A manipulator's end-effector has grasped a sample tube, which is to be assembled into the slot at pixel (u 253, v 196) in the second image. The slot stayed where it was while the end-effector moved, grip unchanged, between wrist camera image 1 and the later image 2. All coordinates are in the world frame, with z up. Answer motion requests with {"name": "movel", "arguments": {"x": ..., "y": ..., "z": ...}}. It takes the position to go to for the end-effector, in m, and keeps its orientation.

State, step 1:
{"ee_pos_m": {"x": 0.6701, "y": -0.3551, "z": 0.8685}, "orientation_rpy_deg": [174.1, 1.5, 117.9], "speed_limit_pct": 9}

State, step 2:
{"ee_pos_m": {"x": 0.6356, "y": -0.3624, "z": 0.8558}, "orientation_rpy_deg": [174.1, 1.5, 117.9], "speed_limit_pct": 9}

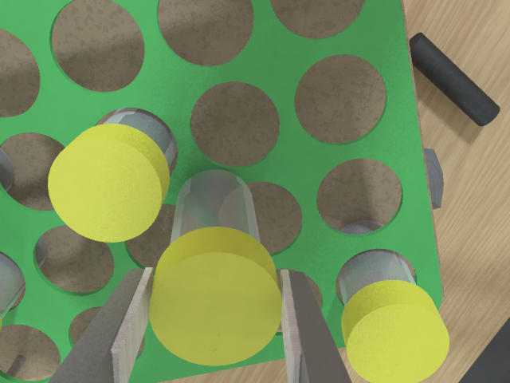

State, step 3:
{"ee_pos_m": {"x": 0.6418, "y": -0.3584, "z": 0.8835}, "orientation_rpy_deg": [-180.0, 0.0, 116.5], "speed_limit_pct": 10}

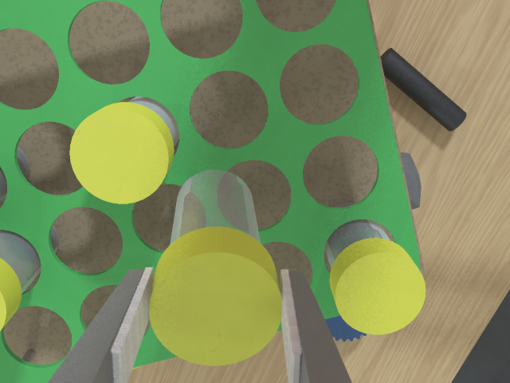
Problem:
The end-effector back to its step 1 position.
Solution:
{"name": "movel", "arguments": {"x": 0.6701, "y": -0.3551, "z": 0.8685}}
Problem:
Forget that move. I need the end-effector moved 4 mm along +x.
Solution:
{"name": "movel", "arguments": {"x": 0.6458, "y": -0.3584, "z": 0.8835}}
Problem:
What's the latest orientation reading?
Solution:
[-180.0, 0.0, 116.5]
